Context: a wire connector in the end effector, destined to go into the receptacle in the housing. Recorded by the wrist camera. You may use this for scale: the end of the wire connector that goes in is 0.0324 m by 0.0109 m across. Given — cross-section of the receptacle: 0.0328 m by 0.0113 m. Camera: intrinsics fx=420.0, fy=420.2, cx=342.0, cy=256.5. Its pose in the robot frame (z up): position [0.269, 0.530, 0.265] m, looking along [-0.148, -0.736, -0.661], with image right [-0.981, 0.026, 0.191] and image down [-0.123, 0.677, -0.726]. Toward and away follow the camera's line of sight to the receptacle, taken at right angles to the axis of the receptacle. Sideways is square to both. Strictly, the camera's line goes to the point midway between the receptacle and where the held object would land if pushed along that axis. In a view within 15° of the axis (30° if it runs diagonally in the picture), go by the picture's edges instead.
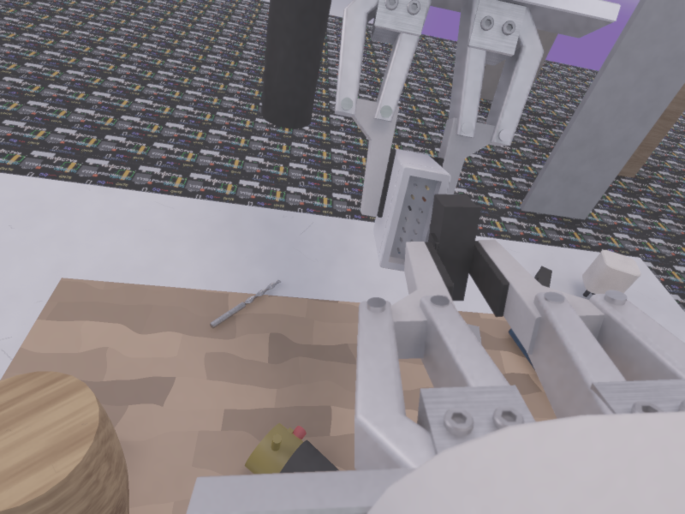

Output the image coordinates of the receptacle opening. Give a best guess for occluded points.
[413, 223]
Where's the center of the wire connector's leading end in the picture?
[443, 237]
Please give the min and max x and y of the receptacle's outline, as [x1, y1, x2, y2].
[388, 175, 441, 267]
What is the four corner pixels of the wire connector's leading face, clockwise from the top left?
[434, 193], [466, 194], [452, 277], [423, 277]
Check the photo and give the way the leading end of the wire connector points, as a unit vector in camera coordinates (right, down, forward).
[-0.03, -0.46, 0.89]
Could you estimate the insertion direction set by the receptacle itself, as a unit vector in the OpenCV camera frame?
[0.01, -0.39, 0.92]
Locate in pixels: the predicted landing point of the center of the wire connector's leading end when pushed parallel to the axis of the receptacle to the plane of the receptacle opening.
[441, 234]
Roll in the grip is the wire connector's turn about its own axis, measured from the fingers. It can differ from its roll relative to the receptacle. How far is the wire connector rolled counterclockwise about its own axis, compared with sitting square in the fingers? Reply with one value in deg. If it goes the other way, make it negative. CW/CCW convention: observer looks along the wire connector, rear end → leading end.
-2
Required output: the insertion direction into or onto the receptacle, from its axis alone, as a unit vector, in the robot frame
[-0.10, -0.94, -0.33]
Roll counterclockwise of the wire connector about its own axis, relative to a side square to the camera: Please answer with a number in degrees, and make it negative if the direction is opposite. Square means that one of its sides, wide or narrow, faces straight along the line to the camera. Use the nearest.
-35
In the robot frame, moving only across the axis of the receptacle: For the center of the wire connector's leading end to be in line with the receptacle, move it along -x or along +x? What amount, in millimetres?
10.8 mm +x
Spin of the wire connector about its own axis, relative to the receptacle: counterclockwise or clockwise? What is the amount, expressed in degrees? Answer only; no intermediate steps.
9° counterclockwise
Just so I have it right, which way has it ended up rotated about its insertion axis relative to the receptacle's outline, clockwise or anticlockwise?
Anticlockwise
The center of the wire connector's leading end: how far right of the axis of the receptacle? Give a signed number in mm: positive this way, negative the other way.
+6.5
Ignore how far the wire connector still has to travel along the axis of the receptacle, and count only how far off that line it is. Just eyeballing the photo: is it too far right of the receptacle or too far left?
It's too far right.
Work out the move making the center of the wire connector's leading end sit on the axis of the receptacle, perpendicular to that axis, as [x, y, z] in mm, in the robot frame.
[10.8, -1.8, 2.0]
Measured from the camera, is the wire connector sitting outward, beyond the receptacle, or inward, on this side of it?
Outward
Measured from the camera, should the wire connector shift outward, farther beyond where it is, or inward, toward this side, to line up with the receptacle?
Inward
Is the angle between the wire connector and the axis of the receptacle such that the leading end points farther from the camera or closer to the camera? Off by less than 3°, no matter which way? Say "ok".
closer
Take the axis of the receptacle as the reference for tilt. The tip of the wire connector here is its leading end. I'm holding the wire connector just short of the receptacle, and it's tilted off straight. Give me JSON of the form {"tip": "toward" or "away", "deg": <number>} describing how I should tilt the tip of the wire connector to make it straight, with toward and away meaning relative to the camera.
{"tip": "away", "deg": 5}
